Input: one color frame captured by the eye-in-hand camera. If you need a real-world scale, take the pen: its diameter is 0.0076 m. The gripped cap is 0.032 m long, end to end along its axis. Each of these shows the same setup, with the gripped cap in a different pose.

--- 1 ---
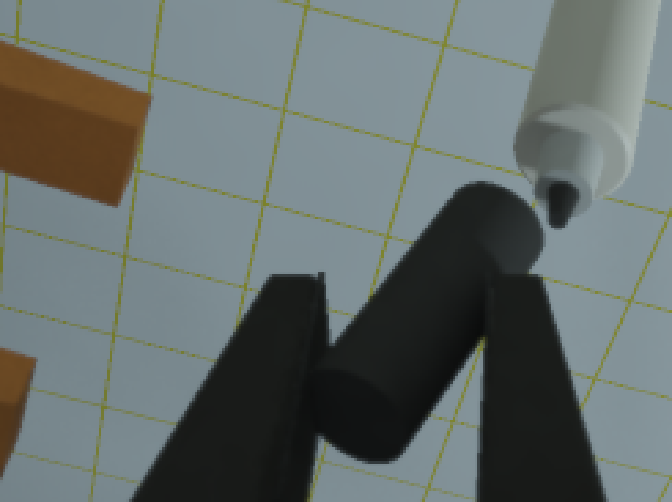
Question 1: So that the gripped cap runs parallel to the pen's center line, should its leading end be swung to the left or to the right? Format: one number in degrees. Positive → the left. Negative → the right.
+15

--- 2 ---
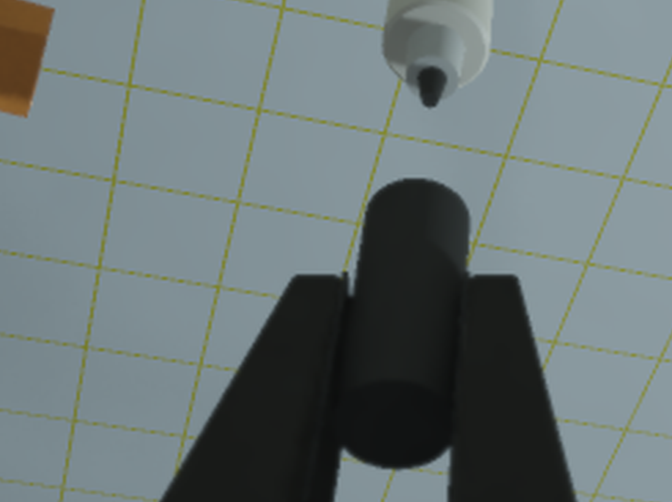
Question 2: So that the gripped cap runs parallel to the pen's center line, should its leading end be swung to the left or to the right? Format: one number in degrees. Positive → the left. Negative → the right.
0

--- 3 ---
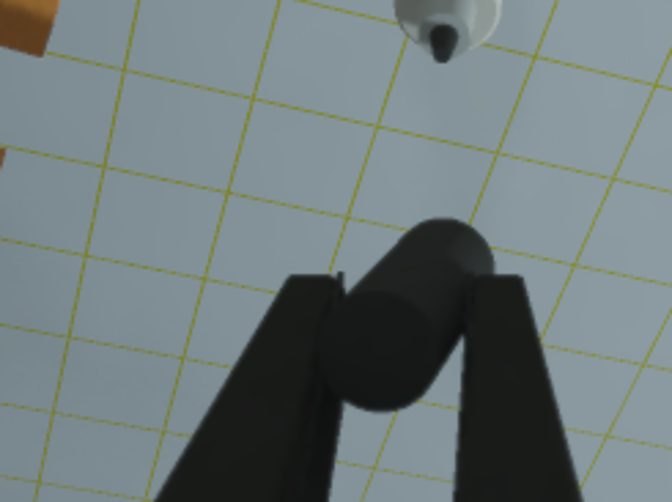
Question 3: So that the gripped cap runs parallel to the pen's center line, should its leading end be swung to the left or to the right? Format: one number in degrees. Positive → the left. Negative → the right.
+10

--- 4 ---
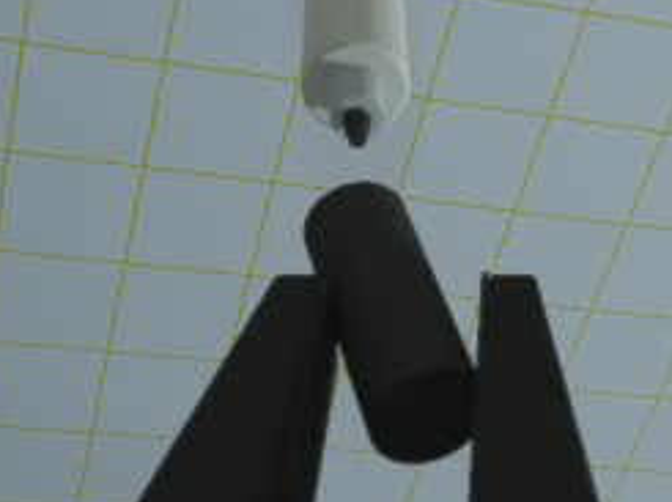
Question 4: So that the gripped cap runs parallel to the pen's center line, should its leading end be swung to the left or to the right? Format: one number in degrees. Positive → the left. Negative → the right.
-12
